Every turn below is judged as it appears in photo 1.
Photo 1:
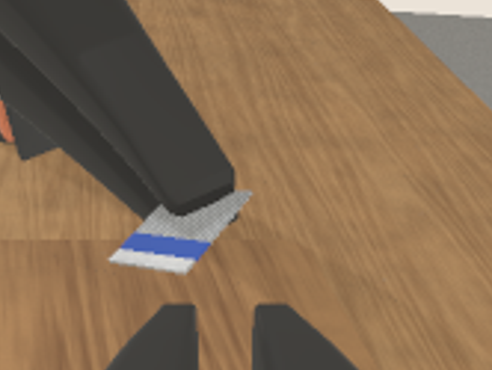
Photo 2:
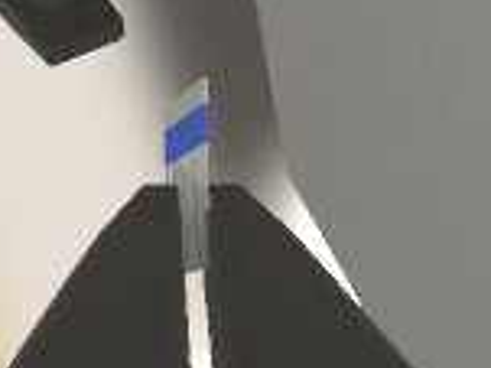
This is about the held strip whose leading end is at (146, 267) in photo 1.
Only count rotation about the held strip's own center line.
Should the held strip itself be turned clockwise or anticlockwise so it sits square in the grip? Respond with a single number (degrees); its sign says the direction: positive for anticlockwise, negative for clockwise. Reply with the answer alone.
-15
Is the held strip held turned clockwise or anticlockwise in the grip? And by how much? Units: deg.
Anticlockwise, 15 degrees
